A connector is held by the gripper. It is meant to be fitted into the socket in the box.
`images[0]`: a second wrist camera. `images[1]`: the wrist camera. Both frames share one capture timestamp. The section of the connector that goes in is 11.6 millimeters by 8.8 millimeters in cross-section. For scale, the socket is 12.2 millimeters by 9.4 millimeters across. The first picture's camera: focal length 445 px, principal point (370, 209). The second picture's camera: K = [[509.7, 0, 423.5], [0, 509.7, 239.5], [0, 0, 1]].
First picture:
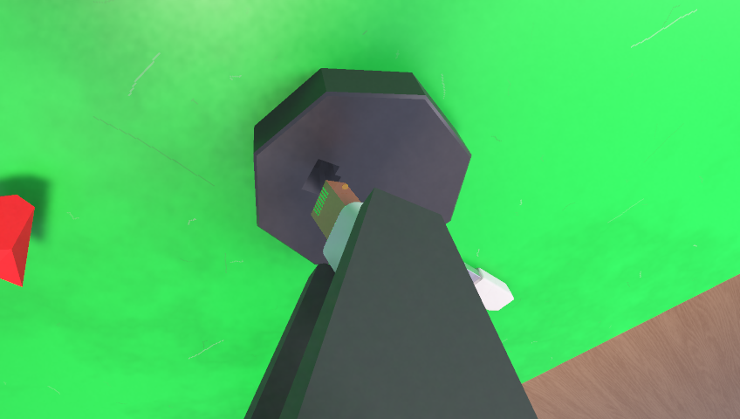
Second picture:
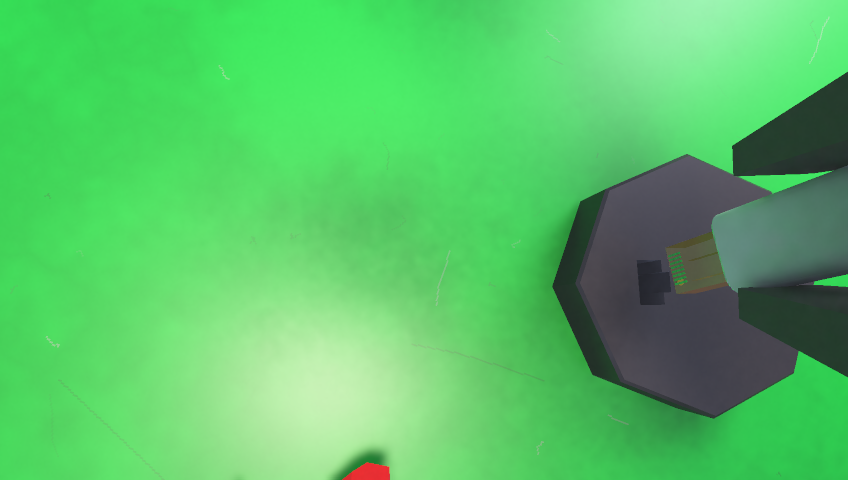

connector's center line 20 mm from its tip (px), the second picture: (757, 247)
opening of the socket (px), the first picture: (320, 177)
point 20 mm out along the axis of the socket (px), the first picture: (327, 221)
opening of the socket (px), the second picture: (650, 282)
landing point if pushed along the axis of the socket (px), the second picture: (650, 274)
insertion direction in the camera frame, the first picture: [-0.18, -0.64, 0.74]
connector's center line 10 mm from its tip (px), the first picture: (342, 219)
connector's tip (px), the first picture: (327, 198)

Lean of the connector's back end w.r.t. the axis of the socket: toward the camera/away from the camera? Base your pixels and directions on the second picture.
away
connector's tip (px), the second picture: (679, 270)

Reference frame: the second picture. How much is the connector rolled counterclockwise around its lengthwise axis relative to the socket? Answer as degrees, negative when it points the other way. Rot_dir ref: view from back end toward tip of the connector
2
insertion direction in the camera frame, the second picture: [-0.15, 0.14, 0.98]
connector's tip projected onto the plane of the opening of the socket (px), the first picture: (323, 172)

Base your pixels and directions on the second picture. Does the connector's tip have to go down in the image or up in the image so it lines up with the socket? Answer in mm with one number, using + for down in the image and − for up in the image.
2.0

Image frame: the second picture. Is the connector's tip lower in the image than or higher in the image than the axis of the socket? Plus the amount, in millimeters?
2.0 mm higher
